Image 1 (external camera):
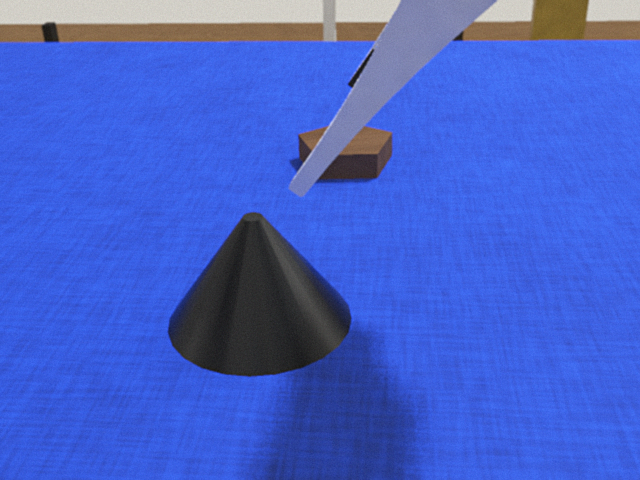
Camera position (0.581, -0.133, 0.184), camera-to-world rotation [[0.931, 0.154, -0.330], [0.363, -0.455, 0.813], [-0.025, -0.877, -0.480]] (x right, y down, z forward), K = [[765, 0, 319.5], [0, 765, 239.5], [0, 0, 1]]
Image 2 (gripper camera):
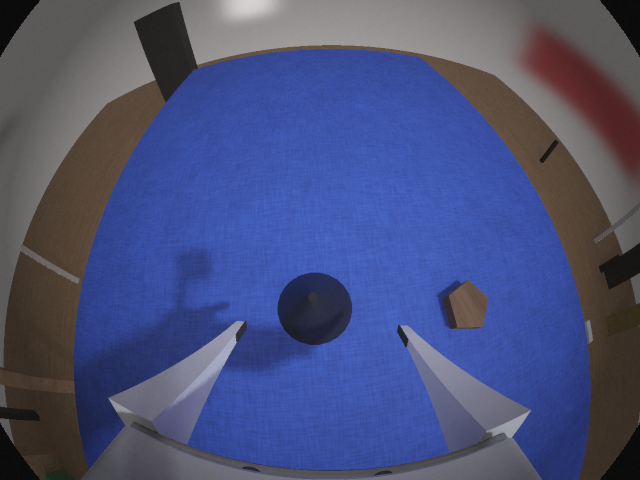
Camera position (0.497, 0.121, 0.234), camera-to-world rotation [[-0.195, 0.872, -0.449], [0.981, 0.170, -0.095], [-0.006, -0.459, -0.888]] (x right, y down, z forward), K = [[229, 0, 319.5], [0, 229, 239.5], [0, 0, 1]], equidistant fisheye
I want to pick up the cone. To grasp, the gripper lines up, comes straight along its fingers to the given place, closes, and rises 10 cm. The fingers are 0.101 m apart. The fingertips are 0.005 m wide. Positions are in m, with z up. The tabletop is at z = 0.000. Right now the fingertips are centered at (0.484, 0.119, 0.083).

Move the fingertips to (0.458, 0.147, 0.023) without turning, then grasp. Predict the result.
A finger hits the cone on the way in.
